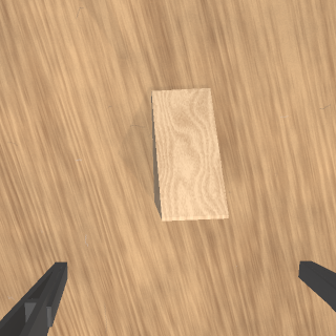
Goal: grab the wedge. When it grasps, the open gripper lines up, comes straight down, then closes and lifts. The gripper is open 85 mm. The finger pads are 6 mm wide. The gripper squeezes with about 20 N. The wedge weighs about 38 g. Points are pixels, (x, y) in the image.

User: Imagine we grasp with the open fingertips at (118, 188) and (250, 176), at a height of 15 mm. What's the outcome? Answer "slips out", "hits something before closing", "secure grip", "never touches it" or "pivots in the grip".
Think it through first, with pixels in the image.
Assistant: Way in: clear.
The fingers overlap it by 20 mm from their tips.
Width at the pads: 37 mm
Once gripped, the pads press on it head-on.
Weight: about 38 g
Center of mass: (185, 166), 11 mm horizontally from the middle of where it's gripped
The pads can hold that.
Answer: secure grip
